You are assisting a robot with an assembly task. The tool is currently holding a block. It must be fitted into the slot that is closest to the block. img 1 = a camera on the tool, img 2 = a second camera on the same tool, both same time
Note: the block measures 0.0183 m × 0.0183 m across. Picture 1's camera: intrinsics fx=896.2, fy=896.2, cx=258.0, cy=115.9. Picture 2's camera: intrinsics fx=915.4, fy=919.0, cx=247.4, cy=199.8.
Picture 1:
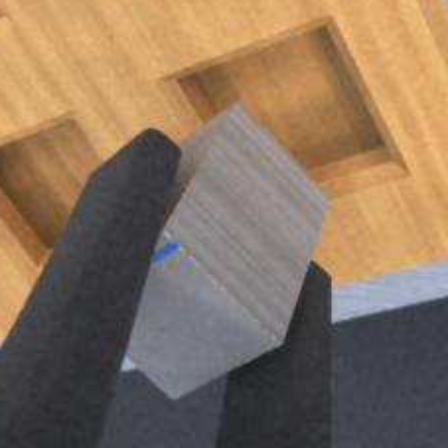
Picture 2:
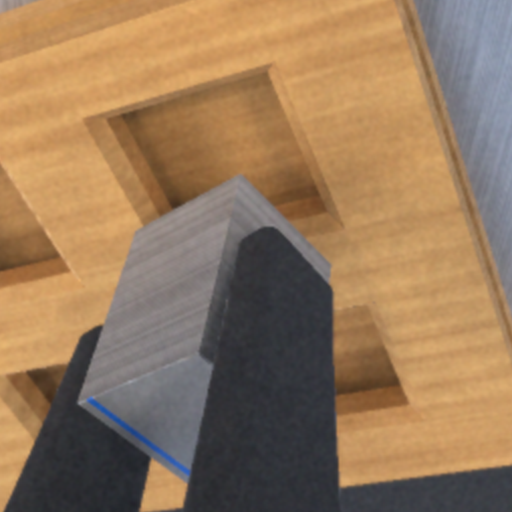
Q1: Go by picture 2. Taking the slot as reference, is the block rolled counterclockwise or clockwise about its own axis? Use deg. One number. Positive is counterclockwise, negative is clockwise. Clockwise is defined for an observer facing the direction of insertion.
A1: 17
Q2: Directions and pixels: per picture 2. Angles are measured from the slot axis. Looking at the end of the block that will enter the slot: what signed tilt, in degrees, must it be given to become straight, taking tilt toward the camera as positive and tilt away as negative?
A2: -5°
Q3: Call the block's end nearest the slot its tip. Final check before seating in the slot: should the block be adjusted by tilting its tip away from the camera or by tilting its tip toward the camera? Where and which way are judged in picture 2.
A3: It should be adjusted by tilting its tip 5° away from the camera.
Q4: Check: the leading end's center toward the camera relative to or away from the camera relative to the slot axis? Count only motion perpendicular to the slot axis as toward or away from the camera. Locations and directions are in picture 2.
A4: away
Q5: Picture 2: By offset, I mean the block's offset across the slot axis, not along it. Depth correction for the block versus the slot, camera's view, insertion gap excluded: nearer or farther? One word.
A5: nearer
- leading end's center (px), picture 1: (237, 180)
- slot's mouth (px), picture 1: (283, 128)
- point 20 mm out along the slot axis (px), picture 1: (258, 219)
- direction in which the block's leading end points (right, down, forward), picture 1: [0.26, -0.51, 0.82]
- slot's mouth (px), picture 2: (216, 175)
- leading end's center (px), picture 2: (233, 246)
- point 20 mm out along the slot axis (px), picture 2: (190, 276)
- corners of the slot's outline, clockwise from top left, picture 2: (101, 127), (265, 79), (326, 221), (174, 256)
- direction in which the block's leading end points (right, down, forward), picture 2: [0.15, -0.68, 0.72]
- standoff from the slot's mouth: 8.0 mm
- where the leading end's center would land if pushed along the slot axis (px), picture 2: (241, 207)
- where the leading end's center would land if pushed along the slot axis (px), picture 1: (248, 147)
